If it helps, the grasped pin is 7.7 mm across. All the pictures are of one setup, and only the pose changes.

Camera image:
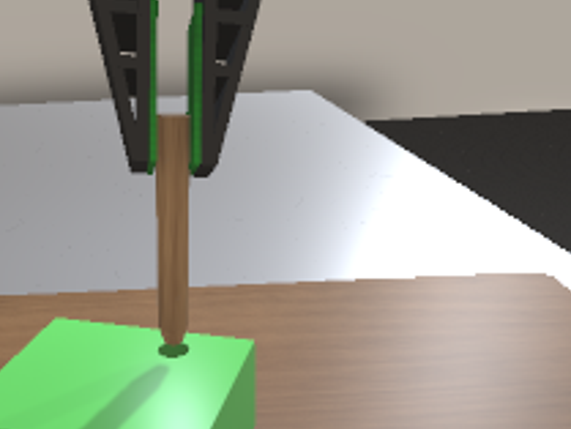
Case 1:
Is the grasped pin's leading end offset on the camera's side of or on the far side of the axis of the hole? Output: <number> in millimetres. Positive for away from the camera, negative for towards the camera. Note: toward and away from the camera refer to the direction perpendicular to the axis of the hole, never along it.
-3
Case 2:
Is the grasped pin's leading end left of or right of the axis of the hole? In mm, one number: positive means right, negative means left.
0
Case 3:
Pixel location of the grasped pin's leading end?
(173, 341)
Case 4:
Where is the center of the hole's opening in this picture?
(173, 349)
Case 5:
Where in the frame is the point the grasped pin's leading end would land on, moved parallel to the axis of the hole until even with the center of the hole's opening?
(174, 356)

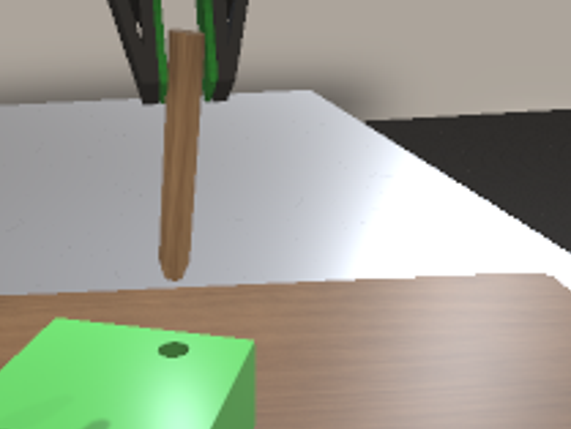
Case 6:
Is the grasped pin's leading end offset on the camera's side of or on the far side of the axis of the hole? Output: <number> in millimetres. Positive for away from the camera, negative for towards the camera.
0
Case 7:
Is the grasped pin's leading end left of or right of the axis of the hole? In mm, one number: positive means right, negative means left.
1
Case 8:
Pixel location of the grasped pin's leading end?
(173, 277)
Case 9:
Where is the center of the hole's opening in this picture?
(173, 349)
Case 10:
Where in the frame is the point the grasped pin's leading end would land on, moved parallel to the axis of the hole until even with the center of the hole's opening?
(178, 348)

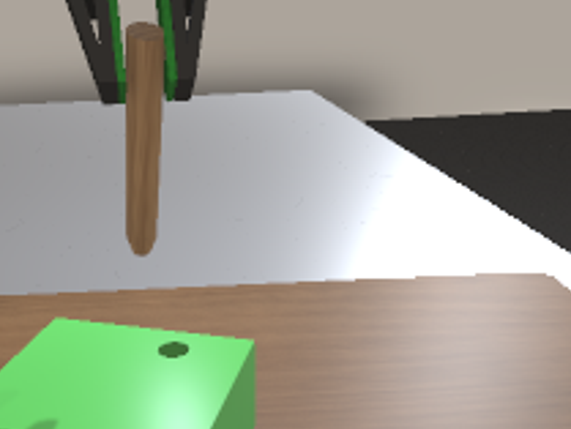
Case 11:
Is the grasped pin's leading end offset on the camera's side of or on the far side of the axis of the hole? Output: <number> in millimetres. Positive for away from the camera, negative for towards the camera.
10
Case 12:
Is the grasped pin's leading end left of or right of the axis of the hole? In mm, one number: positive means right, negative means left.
-6
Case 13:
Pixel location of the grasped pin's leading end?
(141, 250)
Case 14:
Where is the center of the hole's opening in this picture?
(173, 349)
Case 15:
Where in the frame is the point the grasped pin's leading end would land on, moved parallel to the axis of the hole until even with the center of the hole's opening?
(150, 334)

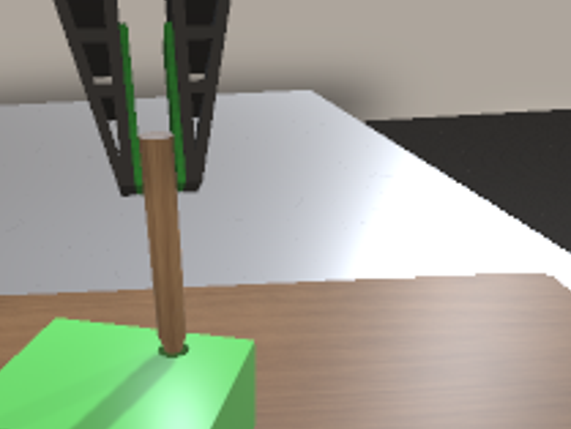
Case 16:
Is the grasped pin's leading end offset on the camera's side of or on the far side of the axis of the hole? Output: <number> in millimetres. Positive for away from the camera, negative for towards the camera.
0
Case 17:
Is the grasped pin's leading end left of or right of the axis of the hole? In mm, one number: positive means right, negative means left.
0
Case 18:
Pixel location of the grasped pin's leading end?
(173, 349)
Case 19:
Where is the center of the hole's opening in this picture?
(173, 349)
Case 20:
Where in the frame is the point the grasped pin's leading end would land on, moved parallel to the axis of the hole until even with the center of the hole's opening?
(173, 349)

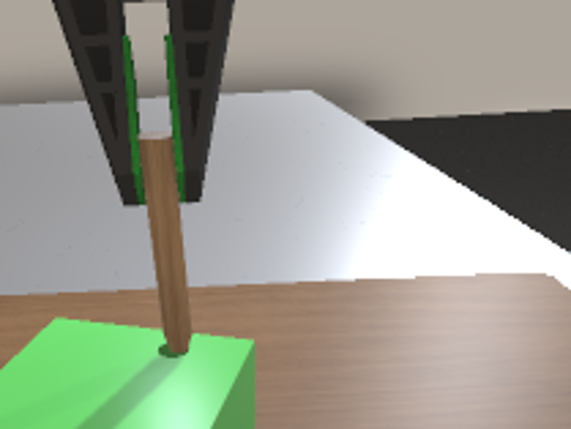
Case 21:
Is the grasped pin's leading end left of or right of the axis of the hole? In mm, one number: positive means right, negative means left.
2
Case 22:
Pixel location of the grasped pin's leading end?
(179, 348)
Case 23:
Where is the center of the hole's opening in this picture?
(173, 349)
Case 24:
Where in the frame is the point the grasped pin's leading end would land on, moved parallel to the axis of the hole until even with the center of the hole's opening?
(179, 349)

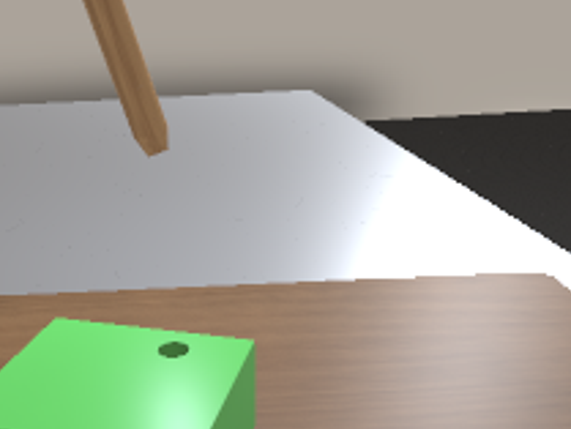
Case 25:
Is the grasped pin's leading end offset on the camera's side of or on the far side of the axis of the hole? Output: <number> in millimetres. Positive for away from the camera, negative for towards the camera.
-7
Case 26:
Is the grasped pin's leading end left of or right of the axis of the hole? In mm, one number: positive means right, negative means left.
0
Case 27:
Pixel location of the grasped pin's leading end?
(158, 153)
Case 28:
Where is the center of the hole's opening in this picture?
(173, 349)
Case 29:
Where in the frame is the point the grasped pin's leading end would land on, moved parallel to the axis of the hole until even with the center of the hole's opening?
(175, 362)

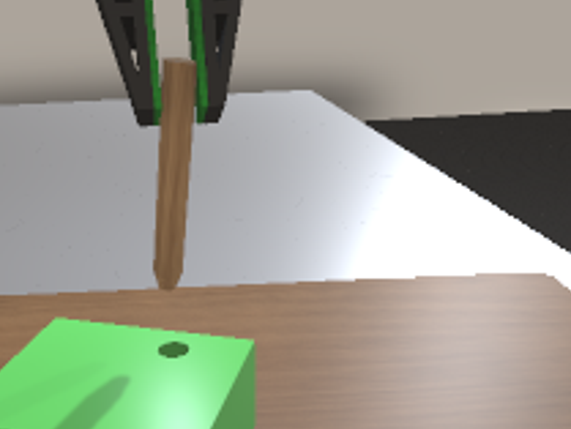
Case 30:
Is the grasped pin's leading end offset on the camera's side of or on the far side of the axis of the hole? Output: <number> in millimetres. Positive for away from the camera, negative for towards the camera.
9
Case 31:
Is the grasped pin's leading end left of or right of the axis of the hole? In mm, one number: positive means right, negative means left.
0
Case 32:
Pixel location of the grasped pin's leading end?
(167, 286)
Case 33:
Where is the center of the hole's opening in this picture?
(173, 349)
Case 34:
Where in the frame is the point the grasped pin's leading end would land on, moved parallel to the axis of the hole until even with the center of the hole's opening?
(171, 334)
